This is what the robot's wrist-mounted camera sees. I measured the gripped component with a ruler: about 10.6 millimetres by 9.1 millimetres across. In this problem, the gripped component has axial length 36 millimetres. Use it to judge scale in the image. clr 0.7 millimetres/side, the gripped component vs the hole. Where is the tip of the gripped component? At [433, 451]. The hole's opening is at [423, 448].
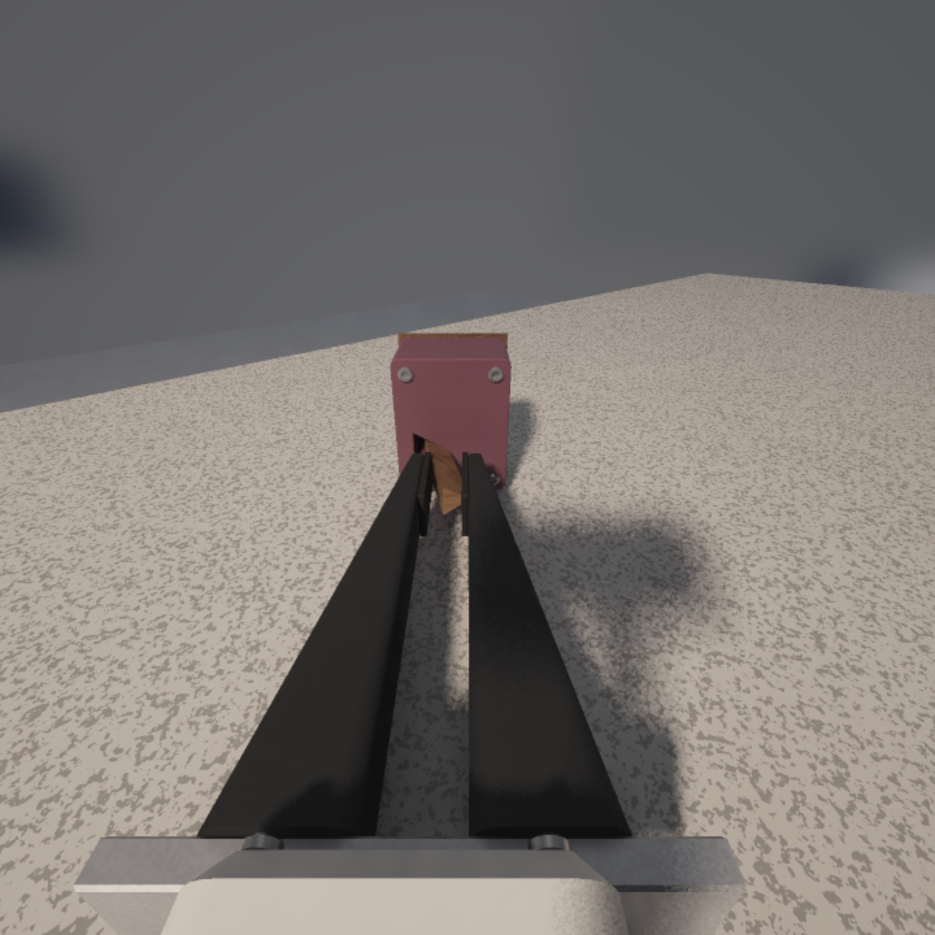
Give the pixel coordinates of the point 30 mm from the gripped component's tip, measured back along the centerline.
[448, 490]
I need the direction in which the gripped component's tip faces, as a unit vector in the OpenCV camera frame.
[-0.23, -0.46, 0.86]
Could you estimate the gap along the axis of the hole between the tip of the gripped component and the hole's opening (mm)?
2 mm
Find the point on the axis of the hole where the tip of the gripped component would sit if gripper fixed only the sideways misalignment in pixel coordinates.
[423, 450]
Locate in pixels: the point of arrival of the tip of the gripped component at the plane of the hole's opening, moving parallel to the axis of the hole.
[433, 449]
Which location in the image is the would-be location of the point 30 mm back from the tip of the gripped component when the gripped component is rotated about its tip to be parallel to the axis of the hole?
[427, 493]
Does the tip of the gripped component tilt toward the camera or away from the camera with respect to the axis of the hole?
Away
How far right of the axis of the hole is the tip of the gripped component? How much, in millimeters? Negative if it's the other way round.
4
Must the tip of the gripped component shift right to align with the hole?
No
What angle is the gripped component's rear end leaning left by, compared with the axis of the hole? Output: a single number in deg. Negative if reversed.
-12.7
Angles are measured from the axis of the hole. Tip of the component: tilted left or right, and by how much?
Left by 12.7°
